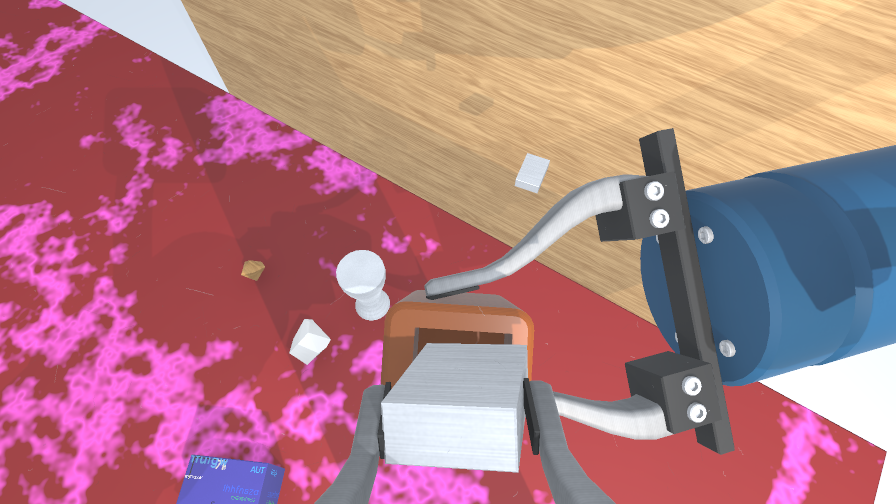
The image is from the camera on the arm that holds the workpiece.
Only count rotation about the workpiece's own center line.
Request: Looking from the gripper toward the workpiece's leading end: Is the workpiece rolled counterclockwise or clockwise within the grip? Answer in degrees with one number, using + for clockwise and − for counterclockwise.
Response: -1
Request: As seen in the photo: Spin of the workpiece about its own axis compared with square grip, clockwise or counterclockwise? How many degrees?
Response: 1 degree counterclockwise
